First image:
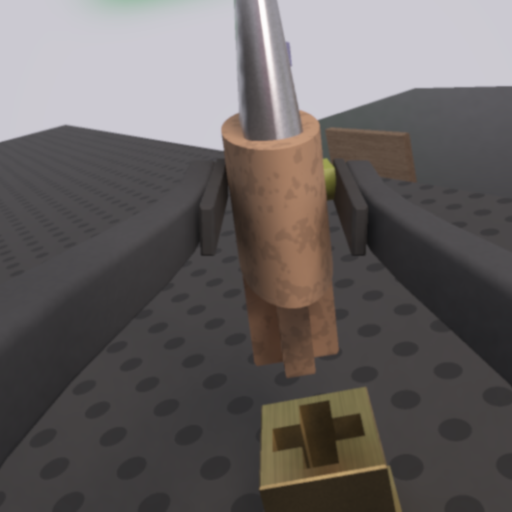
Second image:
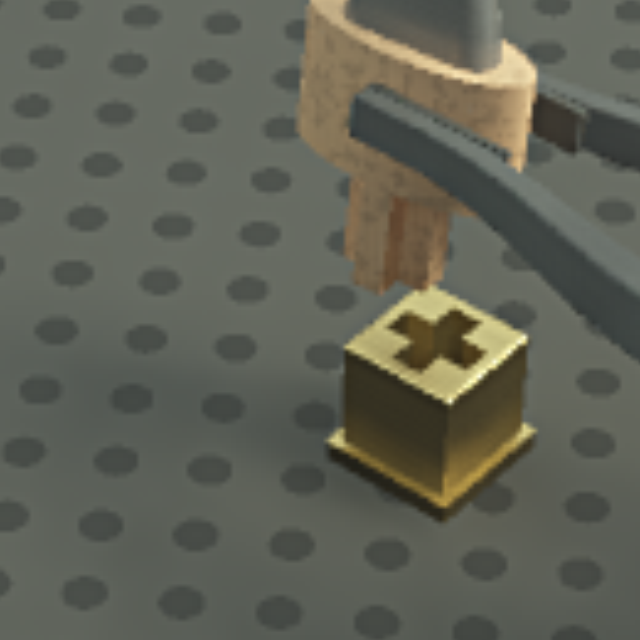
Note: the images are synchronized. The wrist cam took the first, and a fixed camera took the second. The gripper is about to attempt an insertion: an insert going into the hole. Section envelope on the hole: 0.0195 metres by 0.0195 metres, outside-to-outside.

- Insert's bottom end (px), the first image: [295, 352]
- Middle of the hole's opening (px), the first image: [317, 432]
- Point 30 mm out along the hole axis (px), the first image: [289, 305]
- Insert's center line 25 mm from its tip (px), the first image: [283, 248]
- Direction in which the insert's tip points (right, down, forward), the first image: [0.11, 0.96, 0.25]
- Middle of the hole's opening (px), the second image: [436, 339]
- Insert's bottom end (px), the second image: [392, 268]
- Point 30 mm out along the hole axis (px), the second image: [443, 216]
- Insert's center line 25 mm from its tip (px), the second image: [406, 159]
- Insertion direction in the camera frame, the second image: [-0.02, 0.76, 0.65]
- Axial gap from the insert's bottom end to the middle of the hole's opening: 13 mm
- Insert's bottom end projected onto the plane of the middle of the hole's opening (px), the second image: [390, 322]
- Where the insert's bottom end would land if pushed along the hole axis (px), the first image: [306, 403]
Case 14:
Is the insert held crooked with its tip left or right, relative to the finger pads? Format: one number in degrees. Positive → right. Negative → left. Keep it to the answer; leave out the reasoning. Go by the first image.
+7
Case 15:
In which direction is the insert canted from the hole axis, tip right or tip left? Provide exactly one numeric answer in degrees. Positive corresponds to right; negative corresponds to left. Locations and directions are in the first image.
-5
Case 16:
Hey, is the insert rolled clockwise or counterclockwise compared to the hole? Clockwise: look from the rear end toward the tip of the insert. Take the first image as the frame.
Counterclockwise
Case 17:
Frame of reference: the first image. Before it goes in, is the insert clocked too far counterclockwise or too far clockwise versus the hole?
counterclockwise
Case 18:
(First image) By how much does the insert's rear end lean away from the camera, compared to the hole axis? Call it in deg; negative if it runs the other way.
-1
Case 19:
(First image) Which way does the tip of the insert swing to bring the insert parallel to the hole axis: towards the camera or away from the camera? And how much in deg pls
1° towards
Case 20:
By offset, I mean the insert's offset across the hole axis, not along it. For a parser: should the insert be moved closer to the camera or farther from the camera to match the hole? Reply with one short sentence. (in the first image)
It should be moved closer to the camera.
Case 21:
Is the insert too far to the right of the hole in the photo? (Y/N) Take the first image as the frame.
N
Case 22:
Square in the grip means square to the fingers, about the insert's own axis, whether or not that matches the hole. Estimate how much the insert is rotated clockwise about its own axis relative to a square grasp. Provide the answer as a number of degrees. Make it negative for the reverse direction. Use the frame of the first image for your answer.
-5
